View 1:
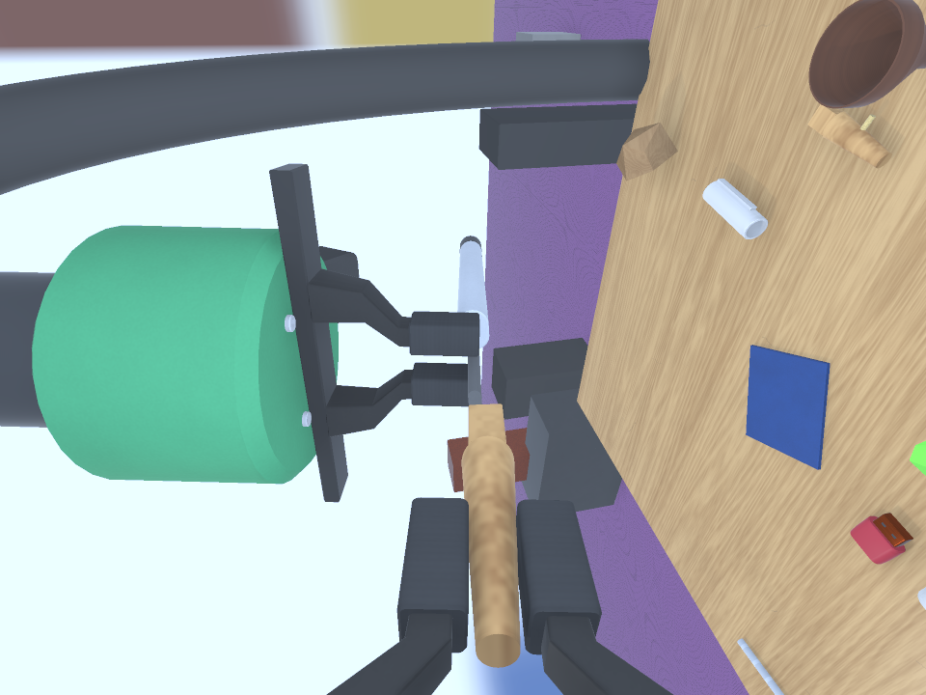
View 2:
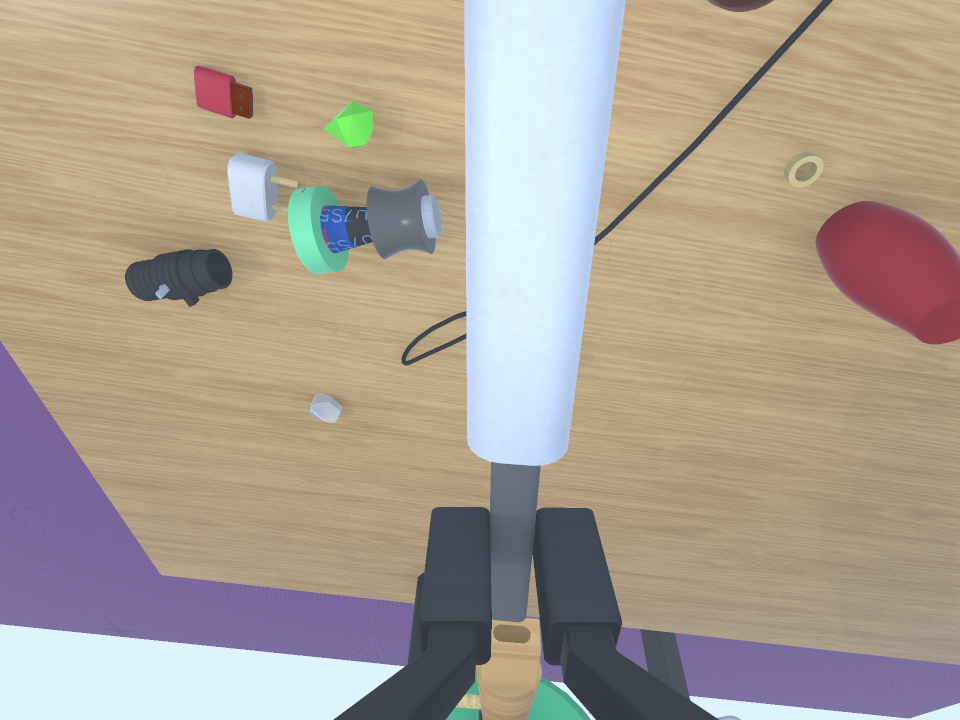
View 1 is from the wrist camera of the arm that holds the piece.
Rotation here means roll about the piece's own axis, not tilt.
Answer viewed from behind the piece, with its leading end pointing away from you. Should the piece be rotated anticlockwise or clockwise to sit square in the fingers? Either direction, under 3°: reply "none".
Clockwise

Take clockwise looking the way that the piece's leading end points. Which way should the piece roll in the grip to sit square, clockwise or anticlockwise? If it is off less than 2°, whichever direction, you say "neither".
Clockwise

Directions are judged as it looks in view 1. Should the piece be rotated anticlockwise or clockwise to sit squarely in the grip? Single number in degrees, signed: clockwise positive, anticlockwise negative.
4
